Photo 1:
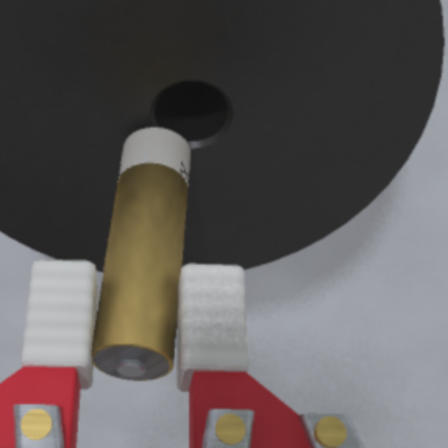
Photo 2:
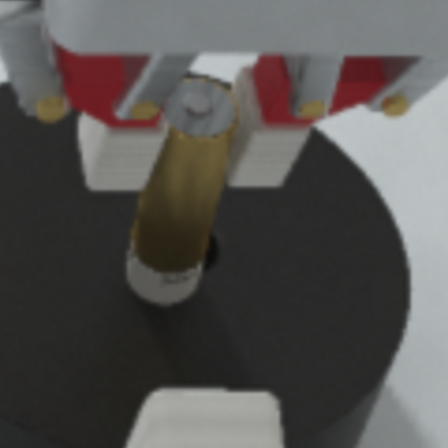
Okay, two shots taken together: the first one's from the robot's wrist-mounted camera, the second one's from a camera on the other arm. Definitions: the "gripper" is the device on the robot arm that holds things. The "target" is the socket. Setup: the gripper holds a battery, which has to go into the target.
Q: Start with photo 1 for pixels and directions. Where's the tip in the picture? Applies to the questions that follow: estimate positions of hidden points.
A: (157, 150)
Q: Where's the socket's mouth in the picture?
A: (191, 115)
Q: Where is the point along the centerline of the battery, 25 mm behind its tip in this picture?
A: (145, 245)
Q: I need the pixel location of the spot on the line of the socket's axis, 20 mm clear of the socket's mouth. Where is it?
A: (190, 181)
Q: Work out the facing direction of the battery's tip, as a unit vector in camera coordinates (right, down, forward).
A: [0.09, -0.80, 0.59]
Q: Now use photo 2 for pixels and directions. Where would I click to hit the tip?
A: (162, 274)
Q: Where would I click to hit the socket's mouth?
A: (183, 242)
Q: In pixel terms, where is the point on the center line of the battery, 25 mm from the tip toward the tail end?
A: (179, 196)
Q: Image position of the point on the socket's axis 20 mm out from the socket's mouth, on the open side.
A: (199, 171)
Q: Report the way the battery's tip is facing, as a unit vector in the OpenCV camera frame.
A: [0.03, 0.53, 0.84]
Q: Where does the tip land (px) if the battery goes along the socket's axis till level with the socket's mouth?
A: (161, 277)
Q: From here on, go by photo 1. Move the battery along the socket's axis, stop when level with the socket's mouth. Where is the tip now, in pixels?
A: (157, 148)
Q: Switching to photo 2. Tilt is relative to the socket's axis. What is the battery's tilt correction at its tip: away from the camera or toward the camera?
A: The tip needs 7° toward the camera.
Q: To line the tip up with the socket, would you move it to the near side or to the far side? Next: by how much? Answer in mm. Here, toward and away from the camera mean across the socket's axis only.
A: Far side, 10.7 mm
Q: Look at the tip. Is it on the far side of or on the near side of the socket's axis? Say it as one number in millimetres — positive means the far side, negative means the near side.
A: -10.7
